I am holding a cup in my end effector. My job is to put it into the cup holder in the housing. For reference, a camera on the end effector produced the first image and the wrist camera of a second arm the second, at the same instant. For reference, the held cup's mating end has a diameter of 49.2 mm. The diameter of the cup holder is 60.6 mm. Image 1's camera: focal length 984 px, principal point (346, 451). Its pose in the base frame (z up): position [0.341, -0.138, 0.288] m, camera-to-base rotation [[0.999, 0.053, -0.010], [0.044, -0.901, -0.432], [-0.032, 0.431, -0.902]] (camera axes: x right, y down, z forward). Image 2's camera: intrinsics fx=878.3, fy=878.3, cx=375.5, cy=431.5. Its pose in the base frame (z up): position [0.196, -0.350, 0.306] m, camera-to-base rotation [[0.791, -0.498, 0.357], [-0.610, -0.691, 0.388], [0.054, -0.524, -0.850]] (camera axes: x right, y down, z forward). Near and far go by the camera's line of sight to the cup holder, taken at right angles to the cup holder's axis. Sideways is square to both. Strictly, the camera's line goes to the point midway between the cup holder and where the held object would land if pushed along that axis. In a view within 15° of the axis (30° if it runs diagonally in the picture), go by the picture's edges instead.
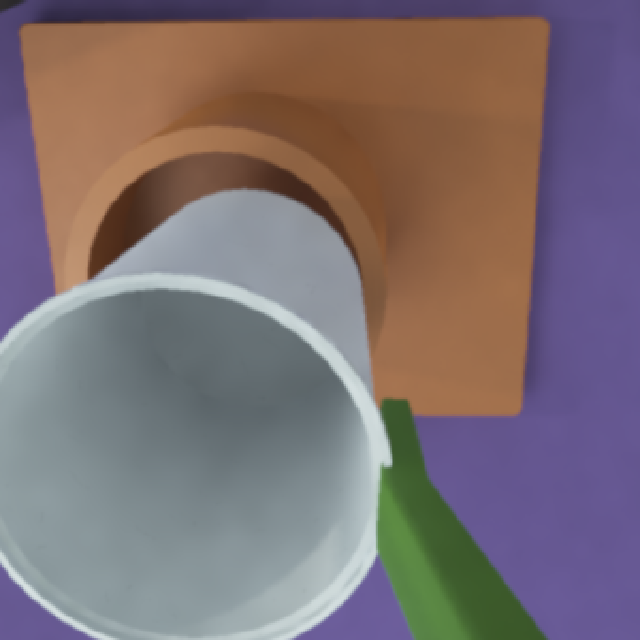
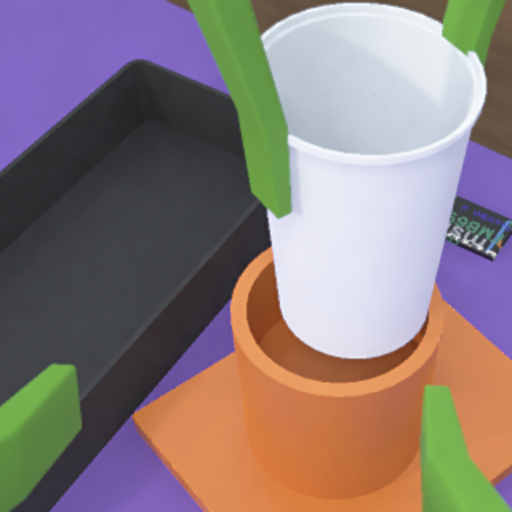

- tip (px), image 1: (250, 304)
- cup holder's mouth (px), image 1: (225, 294)
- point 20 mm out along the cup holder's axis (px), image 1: (211, 323)
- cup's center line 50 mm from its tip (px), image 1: (215, 390)
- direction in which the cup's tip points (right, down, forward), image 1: [0.03, -0.43, 0.90]
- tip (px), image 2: (354, 298)
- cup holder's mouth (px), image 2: (338, 308)
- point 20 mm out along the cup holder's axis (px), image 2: (339, 266)
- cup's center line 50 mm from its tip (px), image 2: (360, 183)
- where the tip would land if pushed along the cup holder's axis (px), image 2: (354, 302)
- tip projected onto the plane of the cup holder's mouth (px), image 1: (251, 301)
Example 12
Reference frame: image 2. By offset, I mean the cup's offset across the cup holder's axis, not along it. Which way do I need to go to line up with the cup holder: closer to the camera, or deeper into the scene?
Closer to the camera.
